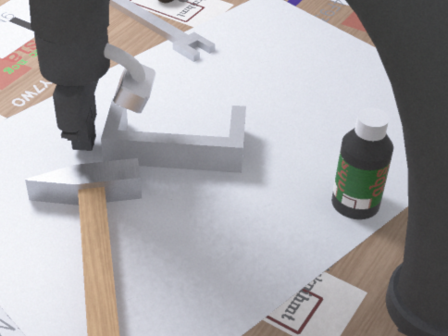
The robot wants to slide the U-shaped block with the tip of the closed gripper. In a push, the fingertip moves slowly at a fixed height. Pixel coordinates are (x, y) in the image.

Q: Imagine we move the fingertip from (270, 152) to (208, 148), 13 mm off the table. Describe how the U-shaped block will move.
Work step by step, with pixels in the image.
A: In the image, it goes mostly left.
The center of mass is at (174, 141).
The push's line passes through the center of mass.
Pushing left, through the center of mass, slides it with almost no turn.
Answer: It slides along with almost no turn.
